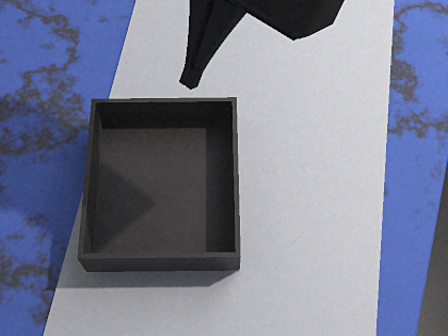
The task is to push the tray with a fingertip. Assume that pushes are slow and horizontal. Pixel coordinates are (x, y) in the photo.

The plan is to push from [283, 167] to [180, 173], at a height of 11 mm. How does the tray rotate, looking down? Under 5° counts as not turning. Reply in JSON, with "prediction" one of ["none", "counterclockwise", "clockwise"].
{"prediction": "counterclockwise"}
